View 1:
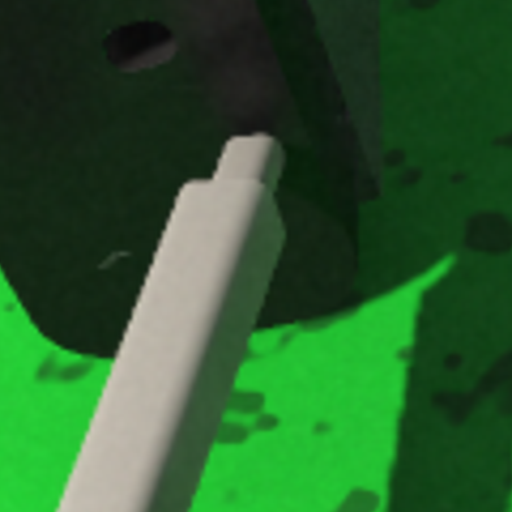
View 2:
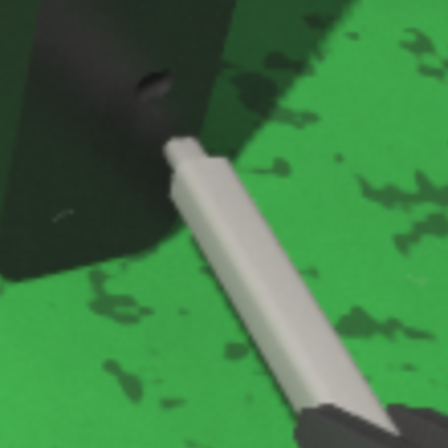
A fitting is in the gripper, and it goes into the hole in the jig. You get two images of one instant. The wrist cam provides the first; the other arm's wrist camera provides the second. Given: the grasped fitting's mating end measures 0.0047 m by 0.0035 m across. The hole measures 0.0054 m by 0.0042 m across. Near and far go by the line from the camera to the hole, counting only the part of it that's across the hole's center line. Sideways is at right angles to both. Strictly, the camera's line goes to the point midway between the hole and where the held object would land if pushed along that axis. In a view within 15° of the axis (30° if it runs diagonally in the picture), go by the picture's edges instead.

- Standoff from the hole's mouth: 1.5 mm
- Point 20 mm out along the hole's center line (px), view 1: x=123, y=242
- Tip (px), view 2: x=180, y=148
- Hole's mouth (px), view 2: x=155, y=84
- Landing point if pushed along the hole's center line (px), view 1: x=256, y=138
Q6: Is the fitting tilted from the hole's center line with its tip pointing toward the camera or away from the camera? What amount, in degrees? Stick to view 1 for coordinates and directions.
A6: Away, 1.4 degrees
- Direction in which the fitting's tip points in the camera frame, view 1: [0.30, -0.80, 0.52]
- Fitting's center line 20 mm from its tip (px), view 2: x=235, y=239
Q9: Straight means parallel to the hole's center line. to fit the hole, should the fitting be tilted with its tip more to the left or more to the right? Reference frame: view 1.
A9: left
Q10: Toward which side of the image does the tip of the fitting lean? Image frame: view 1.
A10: Right
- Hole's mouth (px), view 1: x=139, y=45
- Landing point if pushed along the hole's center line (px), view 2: x=175, y=141
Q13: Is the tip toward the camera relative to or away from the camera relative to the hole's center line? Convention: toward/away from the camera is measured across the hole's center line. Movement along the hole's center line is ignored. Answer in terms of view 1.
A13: Away
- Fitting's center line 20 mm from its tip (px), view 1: x=188, y=336
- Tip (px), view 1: x=255, y=152
